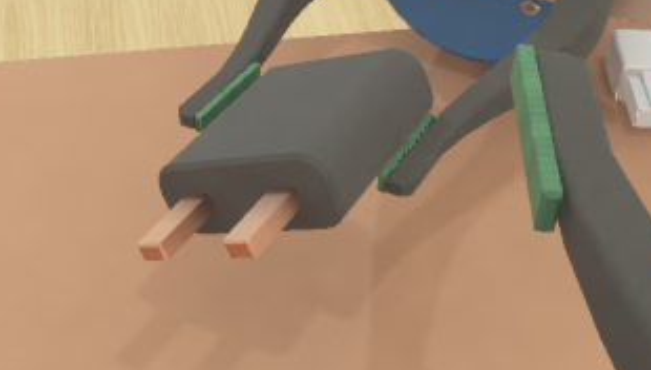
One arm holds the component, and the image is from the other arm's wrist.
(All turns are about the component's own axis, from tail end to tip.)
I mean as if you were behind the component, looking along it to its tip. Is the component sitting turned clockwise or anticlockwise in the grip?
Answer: clockwise

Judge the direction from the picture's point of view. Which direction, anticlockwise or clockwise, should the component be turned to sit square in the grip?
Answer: clockwise

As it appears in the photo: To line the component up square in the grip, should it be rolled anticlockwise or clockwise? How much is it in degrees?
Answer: clockwise, 24°

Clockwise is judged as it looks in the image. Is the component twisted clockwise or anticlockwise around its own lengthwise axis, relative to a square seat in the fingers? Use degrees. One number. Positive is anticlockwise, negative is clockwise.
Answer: 24
